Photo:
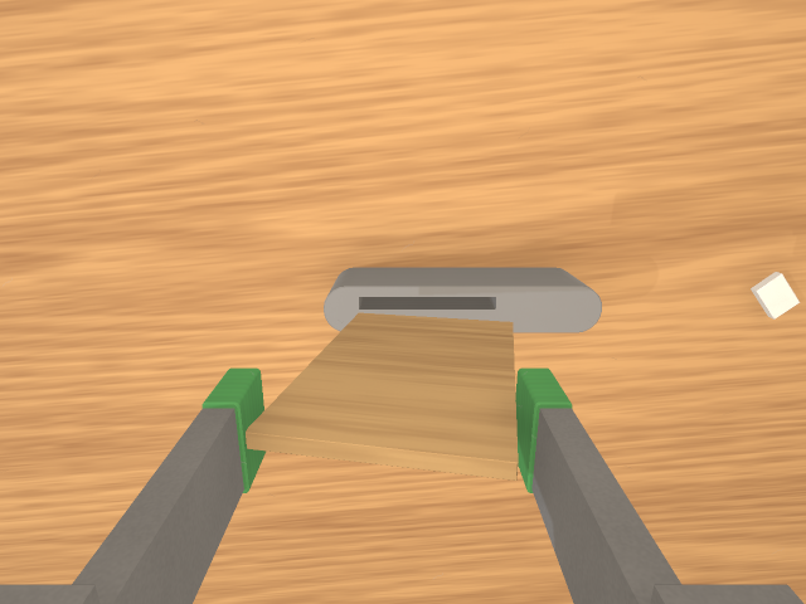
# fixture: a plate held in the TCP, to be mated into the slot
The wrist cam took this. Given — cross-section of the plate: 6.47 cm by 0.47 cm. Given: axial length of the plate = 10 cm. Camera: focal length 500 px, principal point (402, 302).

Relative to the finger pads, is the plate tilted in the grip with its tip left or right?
Right
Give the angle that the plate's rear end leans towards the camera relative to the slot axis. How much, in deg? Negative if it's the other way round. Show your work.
Tip at (433, 322)
50 mm back along its center line: (412, 369)
If it were straight, that would be at (442, 371)
The difference has a component of 5.3 px closer to the camera
At about 2.85 px/mm, that's 5.3 / 2.85 = 1.9 mm
Its rear end leans asin(1.9 / 50) = 2° that way, so its tip points farther from the camera
Answer: 2
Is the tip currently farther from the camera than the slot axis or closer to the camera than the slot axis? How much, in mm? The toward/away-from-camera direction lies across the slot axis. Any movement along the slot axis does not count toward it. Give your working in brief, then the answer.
Tip at (433, 322), slot at (427, 303)
Gap along the axis ≈ 34.2 mm
Pushed straight in, it lands at (429, 300)
Its miss has a component of 3.1 px closer to the camera
Scale that way ≈ 1.98 px/mm
Offset = 3.1 / 1.98 = 1.6 mm
Answer: Closer, 1.6 mm
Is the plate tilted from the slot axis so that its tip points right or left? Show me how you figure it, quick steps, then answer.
Tip at (433, 322)
50 mm back along its center line: (412, 369)
If it were straight, that would be at (442, 371)
The difference has a component of 29.7 px left
At about 3.09 px/mm, that's 29.7 / 3.09 = 9.6 mm
Its rear end leans asin(9.6 / 50) = 11° that way, so its tip points right
Answer: Right
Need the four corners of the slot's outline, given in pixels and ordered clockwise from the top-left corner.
(358, 297), (496, 297), (495, 309), (359, 309)
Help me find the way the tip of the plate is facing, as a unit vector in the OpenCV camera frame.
[0.20, -0.27, 0.94]
